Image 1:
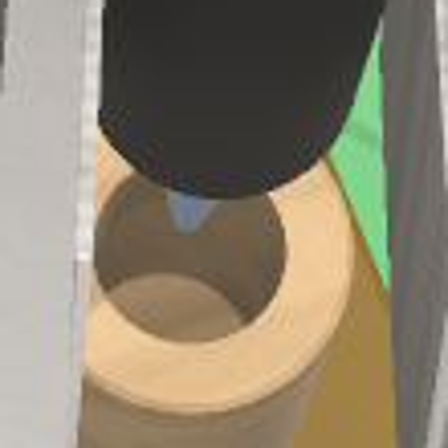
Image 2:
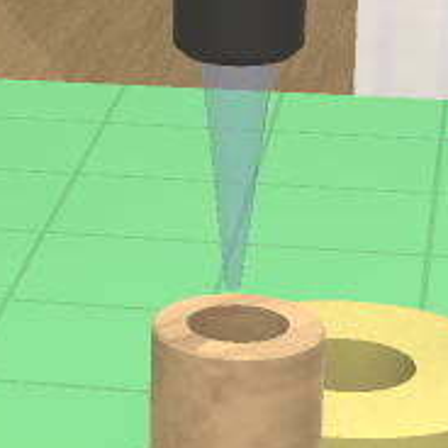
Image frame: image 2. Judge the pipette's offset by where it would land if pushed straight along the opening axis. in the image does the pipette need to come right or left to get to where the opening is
right
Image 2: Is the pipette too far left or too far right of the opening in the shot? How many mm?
Left, 0.6 mm
